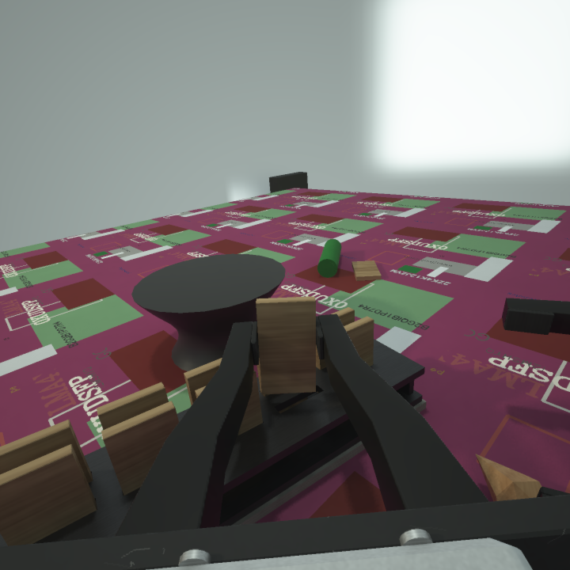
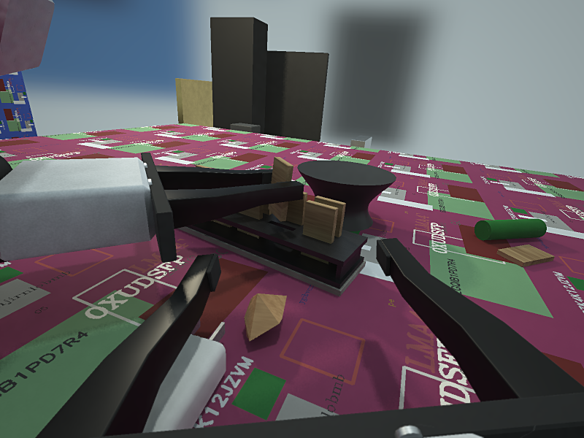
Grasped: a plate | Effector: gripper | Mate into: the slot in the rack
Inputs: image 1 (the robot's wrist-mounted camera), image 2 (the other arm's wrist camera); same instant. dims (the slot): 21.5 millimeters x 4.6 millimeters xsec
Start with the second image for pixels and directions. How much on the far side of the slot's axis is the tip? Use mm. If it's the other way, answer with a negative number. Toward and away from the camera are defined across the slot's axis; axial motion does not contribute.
2.5
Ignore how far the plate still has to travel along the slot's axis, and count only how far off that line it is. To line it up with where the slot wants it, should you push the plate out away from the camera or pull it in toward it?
Pull in
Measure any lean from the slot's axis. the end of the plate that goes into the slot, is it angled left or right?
left
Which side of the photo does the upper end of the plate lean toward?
The right.
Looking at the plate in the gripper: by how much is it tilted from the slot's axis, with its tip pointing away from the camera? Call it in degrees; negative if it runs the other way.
1.5
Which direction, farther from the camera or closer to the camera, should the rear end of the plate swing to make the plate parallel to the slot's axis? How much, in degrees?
1.5° farther
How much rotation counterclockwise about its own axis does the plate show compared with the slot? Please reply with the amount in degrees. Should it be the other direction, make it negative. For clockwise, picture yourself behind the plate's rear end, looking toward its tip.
-30.4
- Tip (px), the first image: (288, 390)
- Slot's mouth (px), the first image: (299, 398)
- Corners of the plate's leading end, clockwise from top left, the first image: (262, 388), (314, 385), (316, 392), (261, 394)
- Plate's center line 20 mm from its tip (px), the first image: (287, 345)
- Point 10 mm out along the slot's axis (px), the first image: (297, 378)
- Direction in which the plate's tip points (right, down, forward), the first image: [0.03, 0.94, 0.34]
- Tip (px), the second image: (276, 215)
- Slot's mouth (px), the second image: (281, 225)
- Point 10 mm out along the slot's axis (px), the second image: (282, 212)
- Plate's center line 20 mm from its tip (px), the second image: (280, 188)
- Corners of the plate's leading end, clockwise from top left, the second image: (268, 209), (273, 208), (285, 221), (280, 221)
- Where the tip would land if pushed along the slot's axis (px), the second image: (276, 223)
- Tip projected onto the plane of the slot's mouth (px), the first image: (290, 403)
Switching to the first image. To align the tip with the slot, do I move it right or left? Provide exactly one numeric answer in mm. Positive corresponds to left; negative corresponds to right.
-4.0
